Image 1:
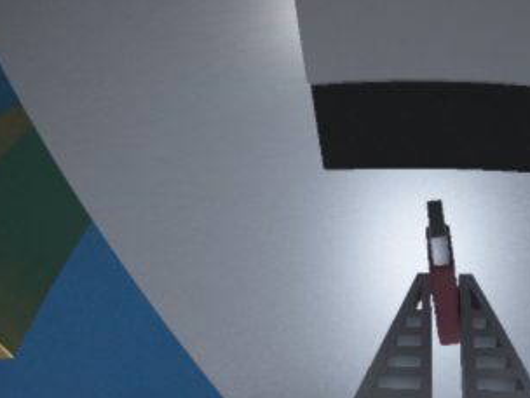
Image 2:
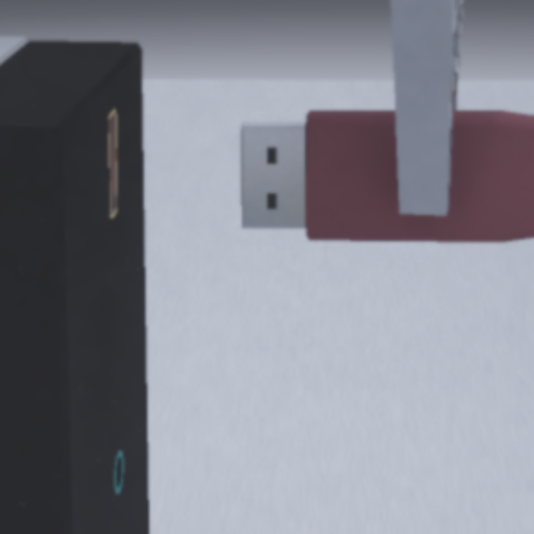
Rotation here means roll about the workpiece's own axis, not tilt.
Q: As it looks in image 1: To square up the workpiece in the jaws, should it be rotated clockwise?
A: yes
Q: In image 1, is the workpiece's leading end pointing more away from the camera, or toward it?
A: toward
